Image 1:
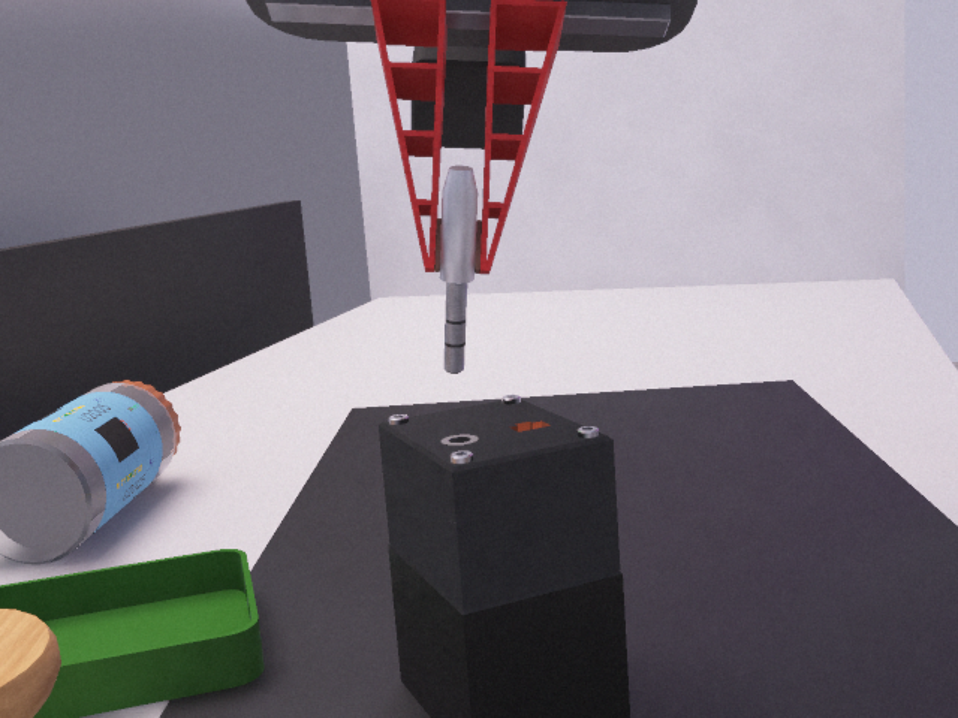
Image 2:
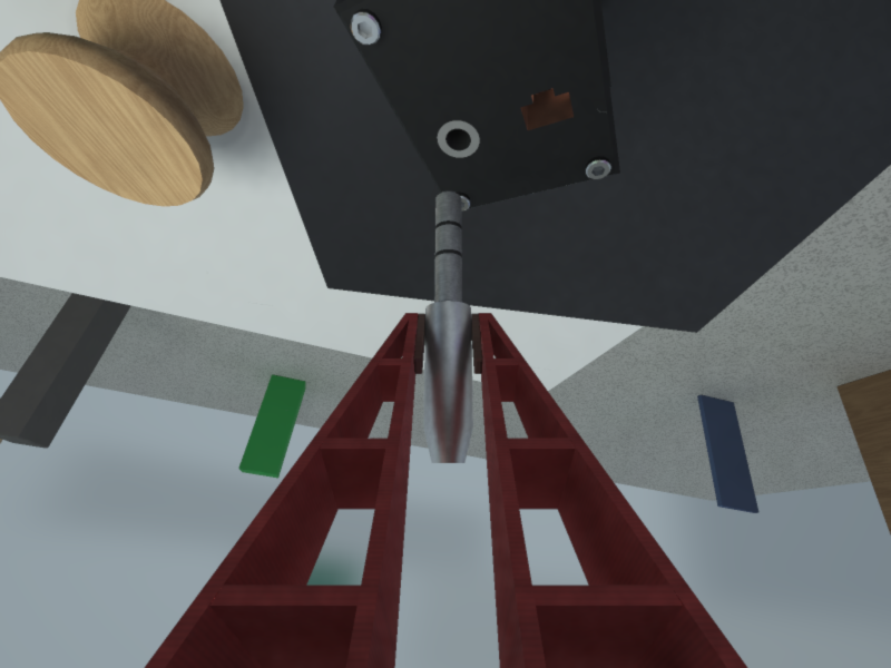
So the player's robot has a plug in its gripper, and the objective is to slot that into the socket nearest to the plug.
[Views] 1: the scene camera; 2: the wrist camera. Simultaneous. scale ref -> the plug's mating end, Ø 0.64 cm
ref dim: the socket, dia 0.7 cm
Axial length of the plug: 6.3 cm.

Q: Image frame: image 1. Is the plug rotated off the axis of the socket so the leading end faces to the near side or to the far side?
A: Far side
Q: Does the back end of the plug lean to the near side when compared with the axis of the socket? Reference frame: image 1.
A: Yes
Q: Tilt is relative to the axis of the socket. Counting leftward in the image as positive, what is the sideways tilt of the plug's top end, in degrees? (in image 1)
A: -6°
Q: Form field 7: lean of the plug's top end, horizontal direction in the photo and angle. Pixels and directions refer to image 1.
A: Right, 6°
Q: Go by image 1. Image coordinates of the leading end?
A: x=453, y=371
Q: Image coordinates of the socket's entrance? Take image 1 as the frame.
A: x=459, y=439
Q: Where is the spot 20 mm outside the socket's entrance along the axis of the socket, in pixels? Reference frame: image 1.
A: x=454, y=377
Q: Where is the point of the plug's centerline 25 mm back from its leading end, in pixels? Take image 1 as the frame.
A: x=456, y=294
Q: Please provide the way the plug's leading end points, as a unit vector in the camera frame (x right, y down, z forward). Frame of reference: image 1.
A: [-0.04, 0.93, 0.38]
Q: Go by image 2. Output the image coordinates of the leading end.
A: x=448, y=196
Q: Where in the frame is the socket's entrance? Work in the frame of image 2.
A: x=458, y=139
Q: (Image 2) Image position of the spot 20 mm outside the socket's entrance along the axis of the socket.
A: x=449, y=191
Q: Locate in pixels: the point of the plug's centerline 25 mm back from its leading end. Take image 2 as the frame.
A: x=448, y=288
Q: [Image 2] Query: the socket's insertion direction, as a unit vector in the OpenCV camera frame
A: [0.12, -0.86, 0.50]
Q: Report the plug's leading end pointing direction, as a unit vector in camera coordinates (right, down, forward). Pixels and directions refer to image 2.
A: [0.00, -0.95, 0.32]
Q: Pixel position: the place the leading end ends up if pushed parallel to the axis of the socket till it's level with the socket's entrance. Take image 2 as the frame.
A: x=458, y=139
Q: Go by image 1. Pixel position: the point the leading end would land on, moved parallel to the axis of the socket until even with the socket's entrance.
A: x=459, y=439
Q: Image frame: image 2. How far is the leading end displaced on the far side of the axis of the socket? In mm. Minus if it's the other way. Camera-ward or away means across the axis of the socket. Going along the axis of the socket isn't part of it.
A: -0.1
